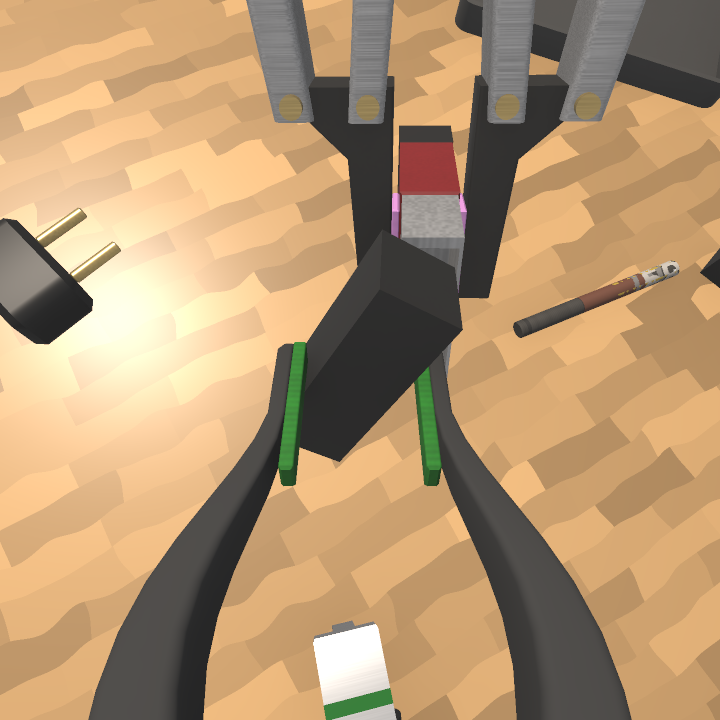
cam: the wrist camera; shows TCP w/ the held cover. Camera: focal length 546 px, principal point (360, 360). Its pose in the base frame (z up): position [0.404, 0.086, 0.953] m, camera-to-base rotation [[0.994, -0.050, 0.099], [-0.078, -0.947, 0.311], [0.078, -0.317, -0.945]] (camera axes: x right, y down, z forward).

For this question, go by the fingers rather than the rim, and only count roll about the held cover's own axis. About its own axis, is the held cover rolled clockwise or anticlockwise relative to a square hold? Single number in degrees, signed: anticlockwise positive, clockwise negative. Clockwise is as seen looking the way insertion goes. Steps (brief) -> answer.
Across its leading end, its midline runs from (327, 310) to (393, 340)
Square in the fingers, that would run from (323, 324) to (399, 327)
So it's rolled about 29° clockwise
So: -29
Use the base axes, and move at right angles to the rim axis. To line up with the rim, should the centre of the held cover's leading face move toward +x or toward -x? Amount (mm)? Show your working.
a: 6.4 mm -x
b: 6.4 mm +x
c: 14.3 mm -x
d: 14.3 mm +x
Move to the right ≈ 14.2 mm, along [0.99, -0.11, 0.13]
Move away from the viewer ≈ 3.0 mm, along [0.07, -0.46, -0.88]
x: 14.2 × 0.99 + 3.0 × 0.07 = 14.3 mm
So: d
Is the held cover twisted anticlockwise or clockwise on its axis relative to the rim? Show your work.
Across its leading end, its midline runs from (327, 310) to (393, 340)
Matched to the rim, that would run from (323, 325) to (399, 326)
So it's rolled about 30° clockwise
So: Clockwise
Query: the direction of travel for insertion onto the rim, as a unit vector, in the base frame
[0.16, 0.88, -0.45]
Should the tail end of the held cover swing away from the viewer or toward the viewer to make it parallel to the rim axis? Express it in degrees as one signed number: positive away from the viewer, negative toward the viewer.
0
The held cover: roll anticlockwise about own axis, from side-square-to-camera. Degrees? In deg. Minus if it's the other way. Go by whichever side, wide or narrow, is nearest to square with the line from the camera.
-26
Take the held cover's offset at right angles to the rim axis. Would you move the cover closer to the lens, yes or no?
No
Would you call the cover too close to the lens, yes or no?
Yes
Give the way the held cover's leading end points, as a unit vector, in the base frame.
[0.16, 0.88, -0.45]
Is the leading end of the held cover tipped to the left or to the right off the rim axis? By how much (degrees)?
0°
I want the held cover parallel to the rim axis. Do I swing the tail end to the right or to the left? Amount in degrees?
0°
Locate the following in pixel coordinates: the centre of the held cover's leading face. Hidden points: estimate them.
(361, 325)
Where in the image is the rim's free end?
(427, 317)
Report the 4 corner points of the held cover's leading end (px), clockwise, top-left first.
(382, 228), (454, 266), (345, 399), (284, 374)
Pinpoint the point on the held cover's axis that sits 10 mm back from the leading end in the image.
(358, 358)
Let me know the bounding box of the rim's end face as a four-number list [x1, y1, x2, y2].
[397, 237, 464, 381]
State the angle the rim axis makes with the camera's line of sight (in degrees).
40
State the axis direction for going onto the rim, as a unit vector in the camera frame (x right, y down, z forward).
[0.05, -0.70, 0.71]
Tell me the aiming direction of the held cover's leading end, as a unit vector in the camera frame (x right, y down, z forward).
[0.05, -0.69, 0.72]
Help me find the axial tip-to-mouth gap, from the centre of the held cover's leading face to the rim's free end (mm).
6.5
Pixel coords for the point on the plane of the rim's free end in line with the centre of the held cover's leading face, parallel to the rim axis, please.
(362, 306)
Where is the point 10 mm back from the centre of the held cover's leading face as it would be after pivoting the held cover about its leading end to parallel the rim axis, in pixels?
(358, 358)
